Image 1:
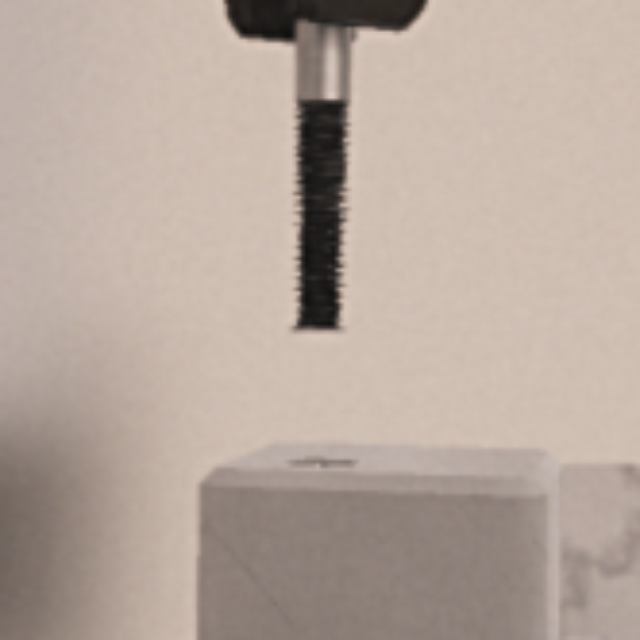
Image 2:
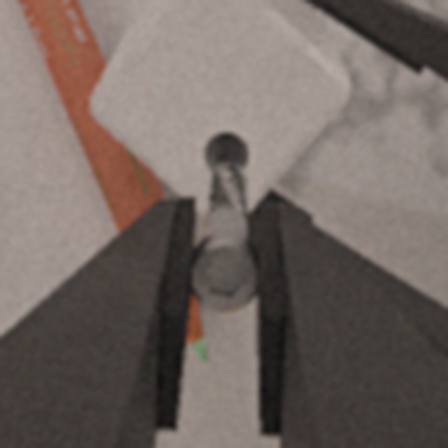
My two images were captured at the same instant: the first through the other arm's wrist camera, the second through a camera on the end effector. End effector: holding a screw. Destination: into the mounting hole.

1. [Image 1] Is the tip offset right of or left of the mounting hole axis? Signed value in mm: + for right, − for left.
-0.3

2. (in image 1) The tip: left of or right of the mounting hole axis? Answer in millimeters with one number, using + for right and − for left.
-0.3
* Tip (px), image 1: [318, 331]
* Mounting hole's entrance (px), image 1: [319, 462]
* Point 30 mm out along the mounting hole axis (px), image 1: [325, 111]
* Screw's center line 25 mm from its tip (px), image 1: [323, 38]
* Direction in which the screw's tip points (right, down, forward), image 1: [-0.02, 1.00, -0.02]
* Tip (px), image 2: [228, 181]
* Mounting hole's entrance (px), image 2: [226, 154]
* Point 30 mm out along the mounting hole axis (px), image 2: [223, 220]
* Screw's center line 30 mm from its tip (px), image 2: [225, 257]
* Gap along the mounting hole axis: 11.2 mm
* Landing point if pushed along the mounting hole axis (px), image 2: [229, 158]
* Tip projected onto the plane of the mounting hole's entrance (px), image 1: [316, 463]
